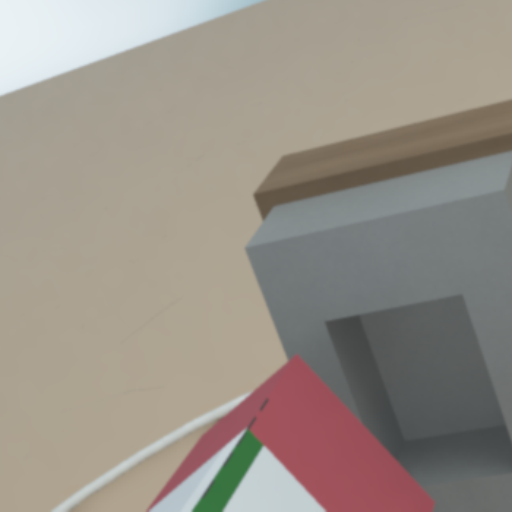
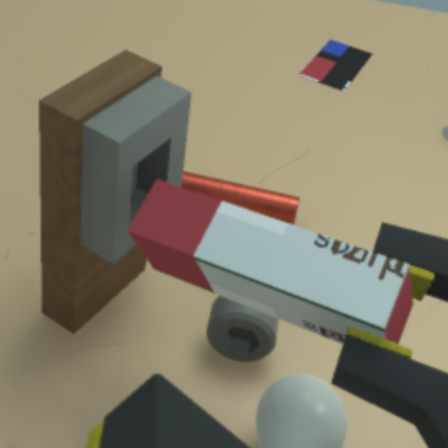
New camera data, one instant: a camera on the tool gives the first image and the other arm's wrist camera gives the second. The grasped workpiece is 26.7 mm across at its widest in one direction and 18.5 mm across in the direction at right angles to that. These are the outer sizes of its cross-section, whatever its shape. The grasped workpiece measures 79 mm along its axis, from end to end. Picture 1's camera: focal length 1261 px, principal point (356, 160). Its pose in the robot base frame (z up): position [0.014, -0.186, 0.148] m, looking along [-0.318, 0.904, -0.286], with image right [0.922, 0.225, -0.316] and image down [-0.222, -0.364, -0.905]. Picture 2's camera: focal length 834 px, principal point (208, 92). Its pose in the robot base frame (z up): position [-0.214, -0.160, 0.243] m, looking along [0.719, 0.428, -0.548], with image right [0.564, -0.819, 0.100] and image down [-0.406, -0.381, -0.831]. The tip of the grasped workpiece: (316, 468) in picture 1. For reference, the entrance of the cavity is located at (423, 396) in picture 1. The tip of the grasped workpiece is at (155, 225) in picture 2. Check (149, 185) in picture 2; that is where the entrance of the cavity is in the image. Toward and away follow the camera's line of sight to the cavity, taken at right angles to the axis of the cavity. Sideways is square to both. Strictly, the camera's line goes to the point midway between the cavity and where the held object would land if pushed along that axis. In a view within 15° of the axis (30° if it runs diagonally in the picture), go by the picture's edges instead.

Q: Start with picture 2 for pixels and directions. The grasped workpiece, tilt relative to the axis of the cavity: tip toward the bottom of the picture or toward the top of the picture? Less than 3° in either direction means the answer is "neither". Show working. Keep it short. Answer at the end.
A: Tip at (155, 225)
50 mm back along its center line: (301, 279)
If it were straight, that would be at (293, 303)
The difference has a component of 25.6 px toward the top of the picture
At about 3.55 px/mm, that's 25.6 / 3.55 = 7.2 mm
Its back end leans asin(7.2 / 50) = 8° that way, so its tip points toward the bottom of the picture
Final answer: down

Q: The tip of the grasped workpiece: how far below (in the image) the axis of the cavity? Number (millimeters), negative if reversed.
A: 10.2

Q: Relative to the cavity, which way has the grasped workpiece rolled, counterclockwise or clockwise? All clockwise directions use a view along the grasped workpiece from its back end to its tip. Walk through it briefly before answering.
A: Across its tip, its midline runs from (140, 250) to (169, 200)
Matched to the cavity, that would run from (138, 242) to (171, 209)
So it's rolled about 27° counterclockwise
Final answer: counterclockwise

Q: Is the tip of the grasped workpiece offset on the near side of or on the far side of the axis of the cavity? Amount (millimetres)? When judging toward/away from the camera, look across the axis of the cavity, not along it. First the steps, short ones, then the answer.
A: Picture 2: tip at (155, 225), cavity at (149, 185)
Picture 1: tip at (316, 468), cavity at (423, 396)
Let g be the gap along the axis, d the offset away from picture 2's camera, and s the offset downward in picture 2
s ≈ 10.2 mm
In picture 2 it looks 7.4 mm out along the axis: 0.9 g + 0.44 d - 0.01 s = 7.4
In picture 1 it looks -10.4 mm across the axis (right is positive): 0.97 d - 0.23 s = -10.4
Solving: g = 12.4 mm, d = -8.3 mm
Final answer: 8.3 mm to the near side
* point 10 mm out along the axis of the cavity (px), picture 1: (410, 437)
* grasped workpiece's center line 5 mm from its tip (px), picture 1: (307, 485)
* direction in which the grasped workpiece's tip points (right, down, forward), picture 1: [0.20, -0.22, 0.95]
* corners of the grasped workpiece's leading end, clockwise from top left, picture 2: (156, 179), (180, 220), (153, 269), (127, 230)
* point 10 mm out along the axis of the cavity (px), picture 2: (174, 198)
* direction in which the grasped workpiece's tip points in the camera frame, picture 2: [-0.86, -0.23, 0.45]
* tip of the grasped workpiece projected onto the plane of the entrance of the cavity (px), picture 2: (124, 207)
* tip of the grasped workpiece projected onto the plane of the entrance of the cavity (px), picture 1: (338, 417)

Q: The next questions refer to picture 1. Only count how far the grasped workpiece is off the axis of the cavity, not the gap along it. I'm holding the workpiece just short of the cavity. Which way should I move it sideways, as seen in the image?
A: Right.

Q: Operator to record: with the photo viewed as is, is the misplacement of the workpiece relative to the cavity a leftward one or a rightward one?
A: Leftward
